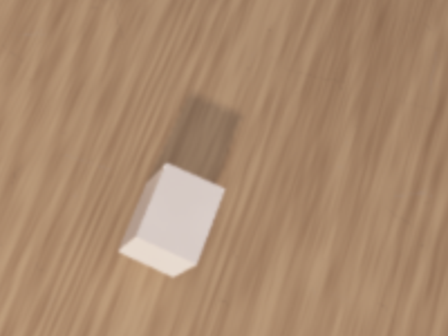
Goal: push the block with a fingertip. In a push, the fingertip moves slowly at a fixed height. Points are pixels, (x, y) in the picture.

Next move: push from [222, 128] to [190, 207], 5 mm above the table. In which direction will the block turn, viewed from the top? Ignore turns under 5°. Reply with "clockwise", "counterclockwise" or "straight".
clockwise
